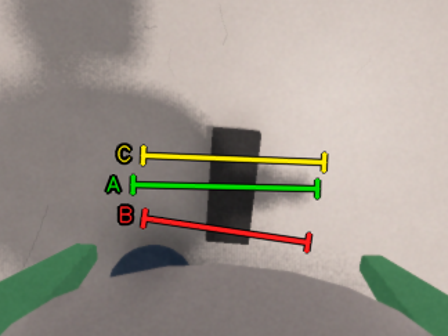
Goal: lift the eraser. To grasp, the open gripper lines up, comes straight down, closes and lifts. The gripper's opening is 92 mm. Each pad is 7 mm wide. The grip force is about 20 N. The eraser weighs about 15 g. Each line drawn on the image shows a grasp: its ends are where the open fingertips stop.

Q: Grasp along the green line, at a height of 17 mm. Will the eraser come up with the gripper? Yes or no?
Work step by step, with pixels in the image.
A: Open fingertips: (133, 184) and (317, 188)
Way in: clear.
Between the pads: nothing. They close 4 mm short of it.
Answer: No
